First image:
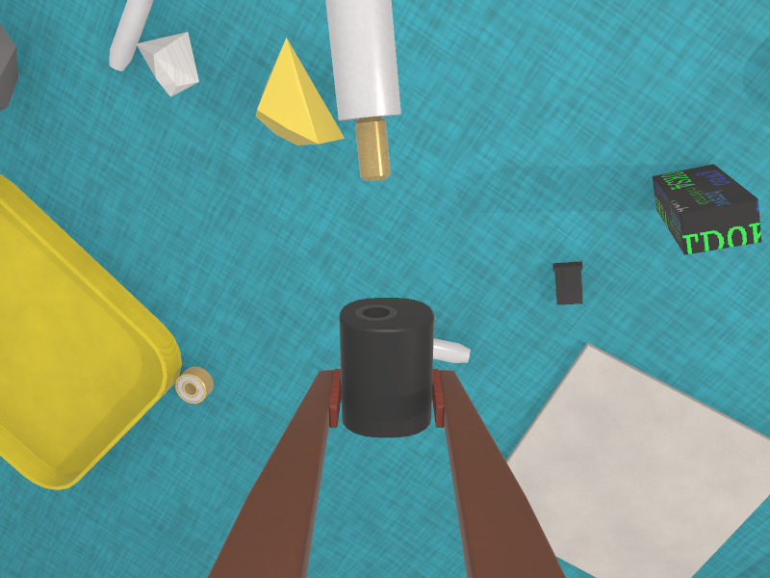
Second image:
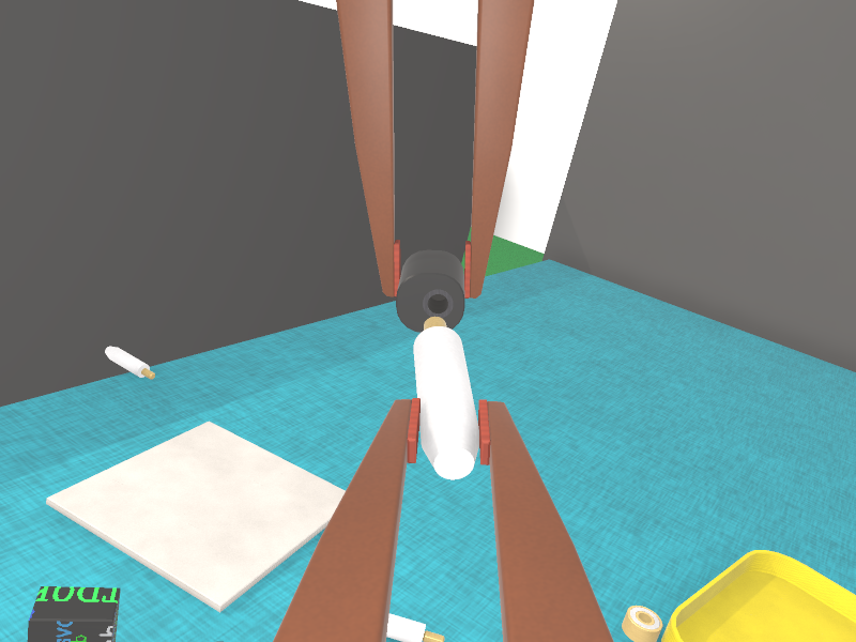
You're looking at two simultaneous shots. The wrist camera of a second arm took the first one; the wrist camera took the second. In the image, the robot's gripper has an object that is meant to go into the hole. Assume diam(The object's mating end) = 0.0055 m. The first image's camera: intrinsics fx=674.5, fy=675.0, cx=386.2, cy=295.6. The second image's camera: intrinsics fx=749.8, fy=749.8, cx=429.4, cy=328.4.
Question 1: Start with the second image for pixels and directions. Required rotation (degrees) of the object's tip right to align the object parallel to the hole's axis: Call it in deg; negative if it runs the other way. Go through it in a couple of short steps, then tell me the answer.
Tip at (434, 325)
50 mm back along its center line: (452, 454)
If it were straight, that would be at (426, 425)
The difference has a component of 28.2 px right
At about 5.56 px/mm, that's 28.2 / 5.56 = 5.1 mm
Its tail end leans asin(5.1 / 50) = 6° that way, so its tip points left
=> 6
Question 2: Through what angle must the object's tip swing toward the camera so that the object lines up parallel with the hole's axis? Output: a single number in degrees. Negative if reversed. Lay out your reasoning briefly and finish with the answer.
If it were straight, the object would be seen about 21° from end-on
It's seen about 28° from end-on
Its tail end leans 28 - 21 = 7° away from the camera, so its tip points toward the camera
=> -7
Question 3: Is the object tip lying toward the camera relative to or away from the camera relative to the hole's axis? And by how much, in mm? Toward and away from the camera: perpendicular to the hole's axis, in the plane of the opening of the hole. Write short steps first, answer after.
The second image: tip at (434, 325), hole at (438, 303)
The first image: tip at (375, 179), hole at (376, 312)
Let g be the gap along the axis, d the offset away from the second image's camera, and s the offset to the right in the second image
s ≈ -0.4 mm
In the second image it looks 5.1 mm out along the axis: 0.33 g + 0.94 d = 5.1
In the first image it looks 24.1 mm out along the axis: 0.93 g + 0.38 d + 0.03 s = 24.1
Solving: g = 27.7 mm, d = -4.3 mm
=> Toward, 4.3 mm
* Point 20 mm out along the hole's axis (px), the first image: (375, 215)
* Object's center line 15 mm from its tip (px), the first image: (367, 94)
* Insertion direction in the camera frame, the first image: [0.00, 0.94, 0.35]
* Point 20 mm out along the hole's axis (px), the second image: (436, 330)
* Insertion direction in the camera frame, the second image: [0.03, -0.36, 0.93]
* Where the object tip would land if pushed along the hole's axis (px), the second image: (437, 288)
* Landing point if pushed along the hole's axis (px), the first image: (376, 321)
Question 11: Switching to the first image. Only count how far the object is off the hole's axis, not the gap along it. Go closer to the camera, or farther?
Farther.
